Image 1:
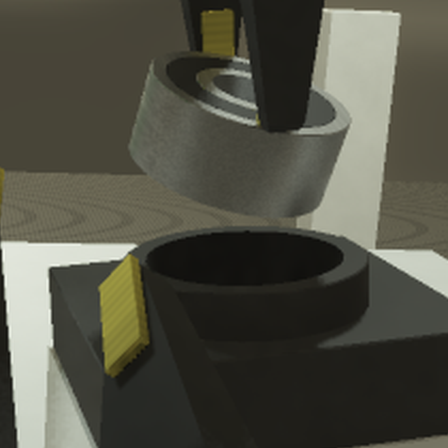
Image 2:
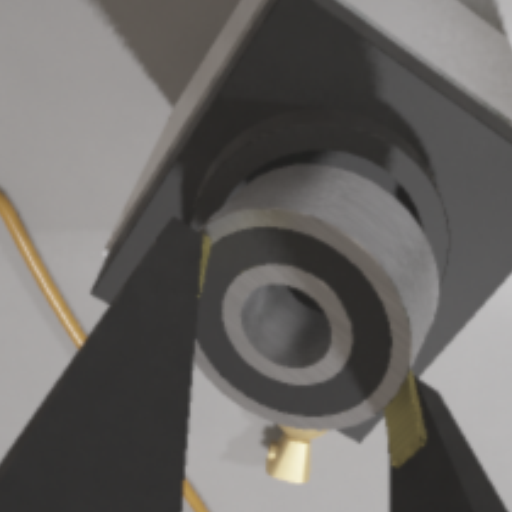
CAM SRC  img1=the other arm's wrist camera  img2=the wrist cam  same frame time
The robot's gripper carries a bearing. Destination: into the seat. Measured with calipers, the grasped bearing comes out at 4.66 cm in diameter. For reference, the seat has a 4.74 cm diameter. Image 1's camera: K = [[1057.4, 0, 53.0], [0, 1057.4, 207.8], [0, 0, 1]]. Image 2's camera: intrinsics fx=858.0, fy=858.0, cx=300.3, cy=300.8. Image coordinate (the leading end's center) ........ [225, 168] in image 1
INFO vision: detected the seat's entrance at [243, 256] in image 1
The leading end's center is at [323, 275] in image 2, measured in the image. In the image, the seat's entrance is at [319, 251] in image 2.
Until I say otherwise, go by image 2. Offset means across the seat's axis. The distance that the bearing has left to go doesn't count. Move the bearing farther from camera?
Yes
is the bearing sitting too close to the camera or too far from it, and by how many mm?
too close to the camera, 5.4 mm
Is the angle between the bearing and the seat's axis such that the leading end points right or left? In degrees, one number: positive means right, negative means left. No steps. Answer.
21
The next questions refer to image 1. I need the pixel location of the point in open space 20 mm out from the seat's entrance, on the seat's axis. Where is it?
[240, 175]
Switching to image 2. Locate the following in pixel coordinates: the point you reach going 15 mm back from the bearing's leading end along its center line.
[295, 312]
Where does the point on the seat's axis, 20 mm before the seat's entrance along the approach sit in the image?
[321, 293]
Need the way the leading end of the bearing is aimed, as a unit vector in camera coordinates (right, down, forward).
[0.36, -0.48, 0.80]
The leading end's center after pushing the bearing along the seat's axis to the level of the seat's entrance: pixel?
[320, 229]
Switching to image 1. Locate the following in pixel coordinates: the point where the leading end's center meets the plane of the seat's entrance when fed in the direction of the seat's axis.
[228, 261]
